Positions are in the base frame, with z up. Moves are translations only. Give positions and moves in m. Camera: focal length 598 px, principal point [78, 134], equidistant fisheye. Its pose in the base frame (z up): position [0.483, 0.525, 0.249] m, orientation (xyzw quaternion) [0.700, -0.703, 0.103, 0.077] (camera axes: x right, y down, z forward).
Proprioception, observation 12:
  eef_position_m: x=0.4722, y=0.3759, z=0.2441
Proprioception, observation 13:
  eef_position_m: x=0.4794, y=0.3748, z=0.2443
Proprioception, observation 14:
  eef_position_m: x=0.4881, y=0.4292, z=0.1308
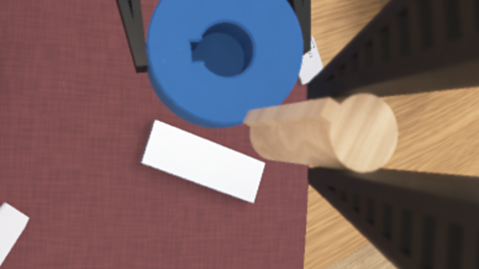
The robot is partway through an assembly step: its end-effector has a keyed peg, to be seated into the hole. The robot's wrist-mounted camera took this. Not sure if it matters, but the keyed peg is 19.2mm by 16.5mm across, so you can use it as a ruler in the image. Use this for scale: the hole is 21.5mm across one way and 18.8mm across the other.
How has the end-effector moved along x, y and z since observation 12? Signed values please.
x=0.0159, y=0.0533, z=-0.1133
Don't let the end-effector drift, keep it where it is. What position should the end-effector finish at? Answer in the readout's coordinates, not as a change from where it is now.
x=0.4881, y=0.4292, z=0.1308
